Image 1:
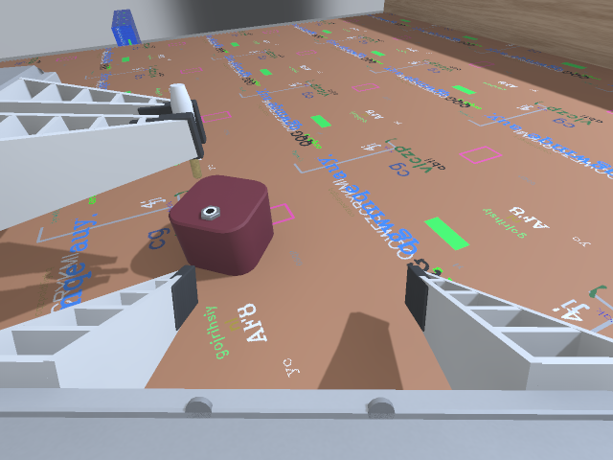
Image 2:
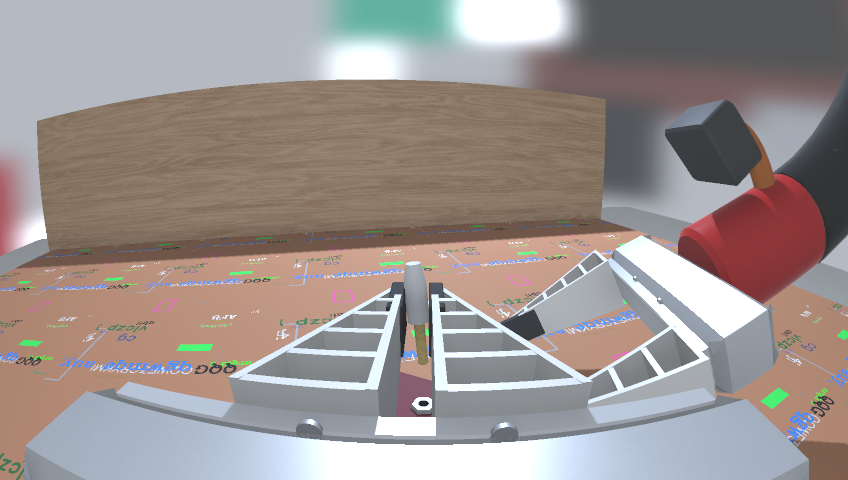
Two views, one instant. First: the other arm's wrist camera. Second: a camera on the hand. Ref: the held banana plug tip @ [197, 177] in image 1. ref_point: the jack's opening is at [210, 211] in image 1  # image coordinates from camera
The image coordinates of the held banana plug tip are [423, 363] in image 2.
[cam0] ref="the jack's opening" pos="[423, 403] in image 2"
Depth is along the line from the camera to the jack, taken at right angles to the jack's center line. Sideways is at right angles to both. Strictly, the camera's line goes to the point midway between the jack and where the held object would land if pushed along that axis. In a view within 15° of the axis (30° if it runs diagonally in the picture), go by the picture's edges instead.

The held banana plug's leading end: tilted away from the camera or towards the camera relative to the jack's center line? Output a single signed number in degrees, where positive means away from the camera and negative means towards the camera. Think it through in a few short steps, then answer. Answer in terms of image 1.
Leading end at [197, 177]
30 mm back along its center line: [182, 110]
If it were straight, that would be at [178, 113]
The difference has a component of 2.1 px away from the camera
At about 0.93 px/mm, that's 2.1 / 0.93 = 2.3 mm
Its top leans asin(2.3 / 30) = 4° that way, so its leading end points towards the camera
Answer: -4

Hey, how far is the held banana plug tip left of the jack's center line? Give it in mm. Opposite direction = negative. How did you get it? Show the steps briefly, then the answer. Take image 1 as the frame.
Leading end at [197, 177], jack at [210, 211]
Gap along the axis ≈ 20.3 mm
Pushed straight in, it lands at [208, 211]
Its miss has a component of 1.5 px left
Scale that way ≈ 2.05 px/mm
Offset = 1.5 / 2.05 = 0.7 mm
Answer: +0.7

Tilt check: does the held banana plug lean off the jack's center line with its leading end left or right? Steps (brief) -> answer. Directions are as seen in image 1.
Leading end at [197, 177]
30 mm back along its center line: [182, 110]
If it were straight, that would be at [178, 113]
The difference has a component of 5.5 px right
At about 2.58 px/mm, that's 5.5 / 2.58 = 2.1 mm
Its top leans asin(2.1 / 30) = 4° that way, so its leading end points left
Answer: Left
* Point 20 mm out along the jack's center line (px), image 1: [199, 177]
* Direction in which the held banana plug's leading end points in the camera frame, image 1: [0.00, 0.80, 0.60]
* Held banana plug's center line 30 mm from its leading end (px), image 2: [415, 289]
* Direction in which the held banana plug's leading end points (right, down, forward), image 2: [0.09, 0.98, 0.19]
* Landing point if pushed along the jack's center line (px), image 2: [423, 404]

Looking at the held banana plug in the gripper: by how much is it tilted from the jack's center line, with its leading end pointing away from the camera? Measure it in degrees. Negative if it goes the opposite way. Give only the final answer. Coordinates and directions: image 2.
-3

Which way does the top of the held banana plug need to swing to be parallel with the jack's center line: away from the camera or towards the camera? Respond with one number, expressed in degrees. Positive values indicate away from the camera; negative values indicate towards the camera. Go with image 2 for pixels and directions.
-3
